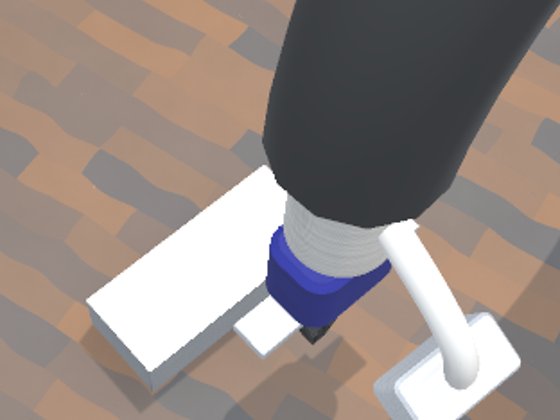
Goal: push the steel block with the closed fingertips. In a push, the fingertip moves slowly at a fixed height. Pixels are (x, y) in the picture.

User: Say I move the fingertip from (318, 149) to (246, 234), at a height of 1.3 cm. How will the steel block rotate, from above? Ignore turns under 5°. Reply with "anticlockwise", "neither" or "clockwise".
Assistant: neither
